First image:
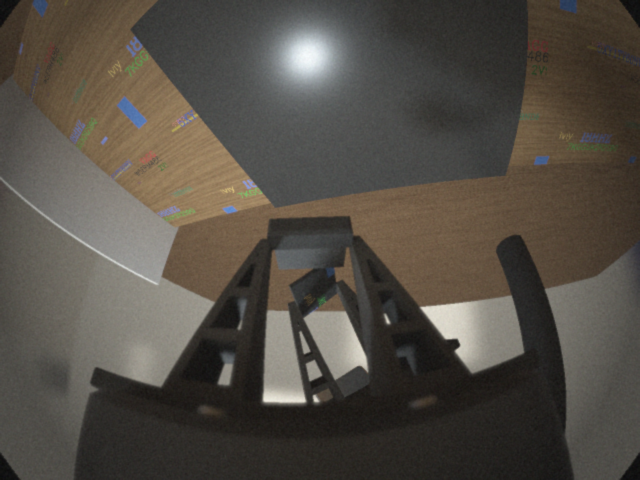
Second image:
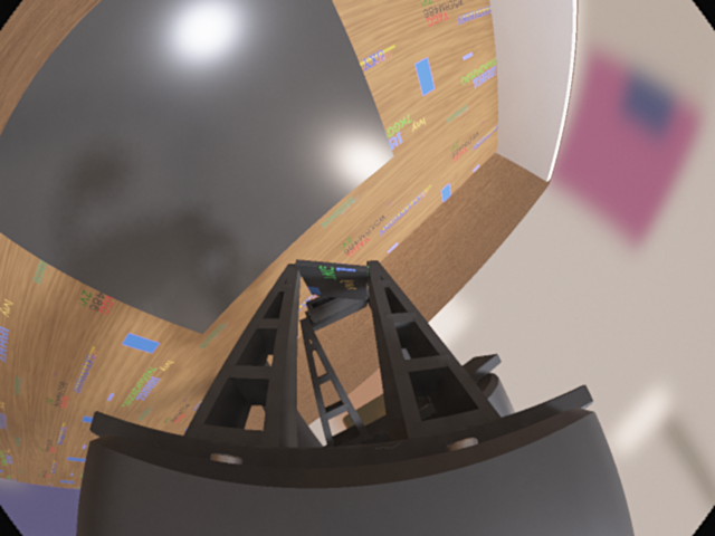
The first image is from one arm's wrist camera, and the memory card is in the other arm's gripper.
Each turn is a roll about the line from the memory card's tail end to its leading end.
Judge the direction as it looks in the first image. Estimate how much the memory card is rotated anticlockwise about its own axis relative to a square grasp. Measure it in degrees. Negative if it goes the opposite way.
10

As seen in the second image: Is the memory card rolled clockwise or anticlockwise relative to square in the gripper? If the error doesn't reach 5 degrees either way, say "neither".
clockwise

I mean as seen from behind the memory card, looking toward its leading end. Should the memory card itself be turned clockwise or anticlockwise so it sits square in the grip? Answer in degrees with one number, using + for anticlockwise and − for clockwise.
10

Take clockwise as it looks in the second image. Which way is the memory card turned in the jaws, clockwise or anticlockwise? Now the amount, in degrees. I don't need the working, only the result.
clockwise, 10 degrees
